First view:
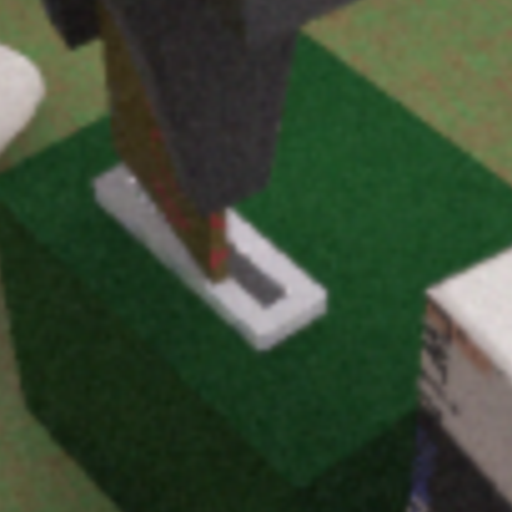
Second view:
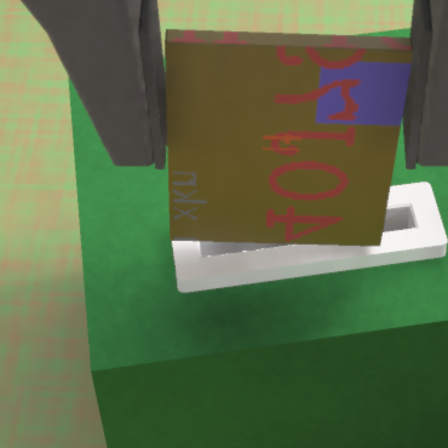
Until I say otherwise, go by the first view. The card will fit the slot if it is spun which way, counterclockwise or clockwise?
counterclockwise
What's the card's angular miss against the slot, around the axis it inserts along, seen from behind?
9 degrees clockwise
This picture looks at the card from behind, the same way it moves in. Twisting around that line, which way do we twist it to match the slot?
Counterclockwise.
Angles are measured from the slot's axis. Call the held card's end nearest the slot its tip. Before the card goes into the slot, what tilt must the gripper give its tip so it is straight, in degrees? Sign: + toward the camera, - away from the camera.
+4°
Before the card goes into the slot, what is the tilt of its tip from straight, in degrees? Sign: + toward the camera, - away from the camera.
-4°
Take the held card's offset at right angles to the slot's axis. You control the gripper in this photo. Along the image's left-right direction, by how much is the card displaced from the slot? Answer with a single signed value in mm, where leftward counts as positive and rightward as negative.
+4 mm
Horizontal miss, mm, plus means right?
-4 mm
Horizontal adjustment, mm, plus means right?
4 mm
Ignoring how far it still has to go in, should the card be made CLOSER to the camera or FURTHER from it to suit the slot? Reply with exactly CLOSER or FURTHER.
CLOSER
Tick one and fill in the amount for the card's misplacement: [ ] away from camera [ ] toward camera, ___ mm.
Away from camera, 2 mm
